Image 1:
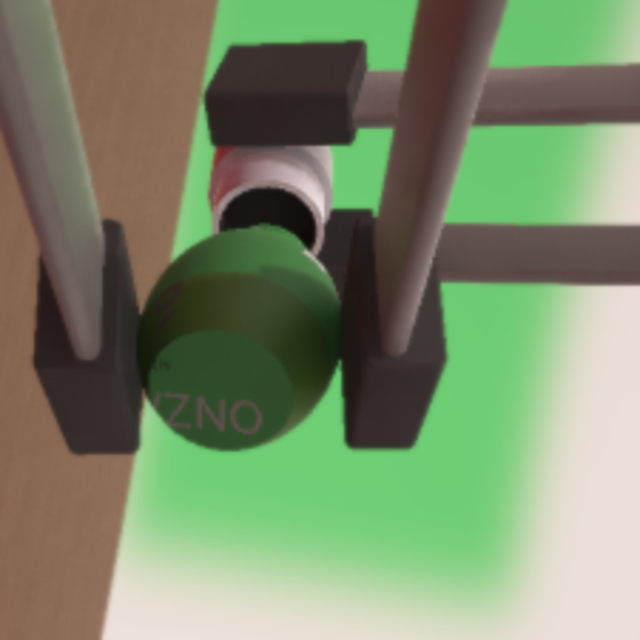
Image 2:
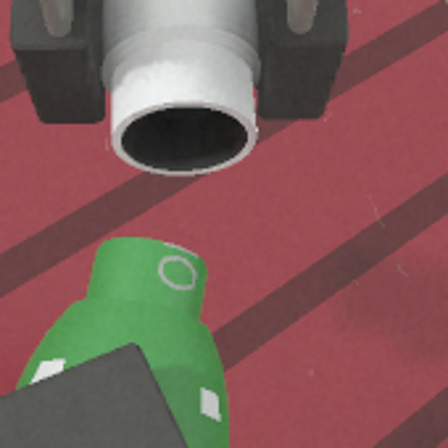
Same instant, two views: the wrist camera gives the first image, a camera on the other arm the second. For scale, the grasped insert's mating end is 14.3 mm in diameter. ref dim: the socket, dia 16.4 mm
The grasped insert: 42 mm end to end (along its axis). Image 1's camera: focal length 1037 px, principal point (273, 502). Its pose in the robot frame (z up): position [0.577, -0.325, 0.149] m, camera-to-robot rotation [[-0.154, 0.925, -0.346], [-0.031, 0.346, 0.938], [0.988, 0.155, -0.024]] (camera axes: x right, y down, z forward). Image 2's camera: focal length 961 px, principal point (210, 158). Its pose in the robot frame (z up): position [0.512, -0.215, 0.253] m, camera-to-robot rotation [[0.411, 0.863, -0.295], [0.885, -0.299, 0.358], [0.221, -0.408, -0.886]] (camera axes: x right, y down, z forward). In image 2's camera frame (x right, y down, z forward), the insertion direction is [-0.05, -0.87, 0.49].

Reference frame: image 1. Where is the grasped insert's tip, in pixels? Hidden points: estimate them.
(267, 266)
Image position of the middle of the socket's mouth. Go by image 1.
(267, 231)
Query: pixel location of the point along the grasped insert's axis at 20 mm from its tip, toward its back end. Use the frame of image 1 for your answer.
(247, 319)
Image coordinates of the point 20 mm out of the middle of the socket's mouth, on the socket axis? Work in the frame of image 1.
(262, 298)
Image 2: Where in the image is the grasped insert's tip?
(153, 257)
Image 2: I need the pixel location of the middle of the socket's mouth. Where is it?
(184, 140)
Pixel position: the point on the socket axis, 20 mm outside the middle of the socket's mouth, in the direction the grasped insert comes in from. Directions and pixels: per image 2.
(190, 275)
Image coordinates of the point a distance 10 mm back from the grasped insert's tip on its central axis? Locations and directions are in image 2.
(137, 333)
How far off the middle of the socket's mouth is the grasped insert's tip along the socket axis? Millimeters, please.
17.8 mm
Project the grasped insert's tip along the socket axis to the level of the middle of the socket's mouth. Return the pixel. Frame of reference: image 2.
(150, 137)
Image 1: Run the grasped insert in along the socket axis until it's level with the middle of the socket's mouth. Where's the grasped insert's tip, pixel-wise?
(271, 207)
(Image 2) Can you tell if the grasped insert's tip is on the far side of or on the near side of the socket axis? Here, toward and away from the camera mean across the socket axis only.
Near side
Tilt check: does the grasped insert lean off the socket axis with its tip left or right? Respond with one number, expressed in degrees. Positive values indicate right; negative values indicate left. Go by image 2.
12
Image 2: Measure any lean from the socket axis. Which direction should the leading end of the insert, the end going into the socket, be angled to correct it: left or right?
left
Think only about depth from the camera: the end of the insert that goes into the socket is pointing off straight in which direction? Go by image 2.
Toward the camera
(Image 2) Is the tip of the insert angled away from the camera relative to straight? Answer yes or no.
no
